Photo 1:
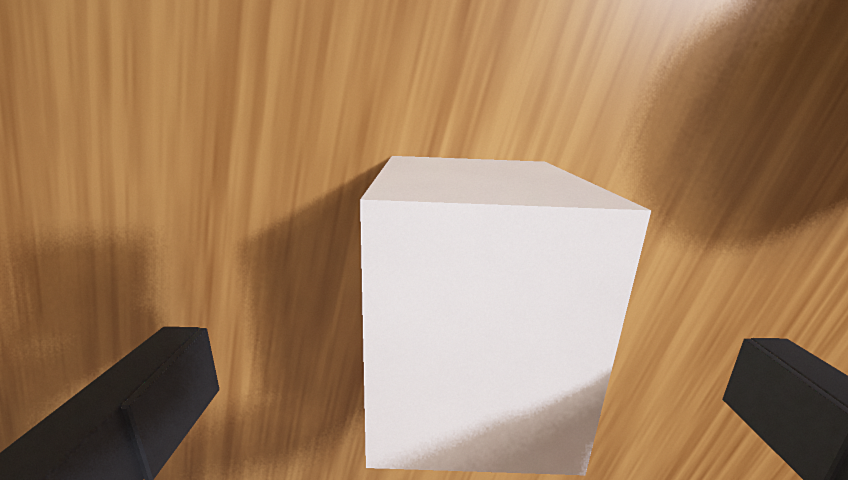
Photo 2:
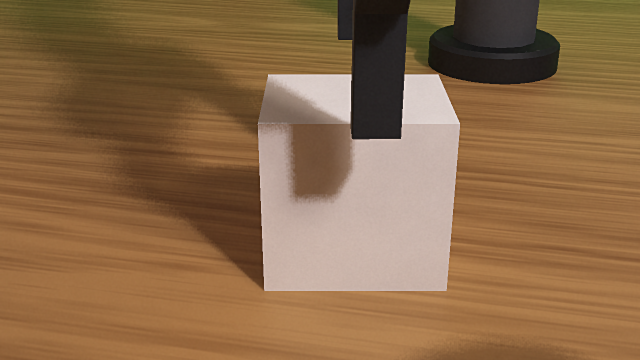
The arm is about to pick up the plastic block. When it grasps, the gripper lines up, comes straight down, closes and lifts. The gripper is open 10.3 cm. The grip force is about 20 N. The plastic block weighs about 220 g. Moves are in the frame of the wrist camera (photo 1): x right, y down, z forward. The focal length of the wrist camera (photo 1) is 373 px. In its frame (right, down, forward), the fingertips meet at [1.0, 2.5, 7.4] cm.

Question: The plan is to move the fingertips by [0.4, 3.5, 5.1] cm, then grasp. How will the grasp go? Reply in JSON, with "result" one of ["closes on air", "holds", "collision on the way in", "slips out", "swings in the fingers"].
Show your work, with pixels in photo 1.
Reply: Open fingertips: [310, 414] and [617, 420]
Their height above the table: 3.7 cm
Way in: clear.
Between the pads: nothing. They close 0.5 cm to the side of it.
Answer: {"result": "closes on air"}
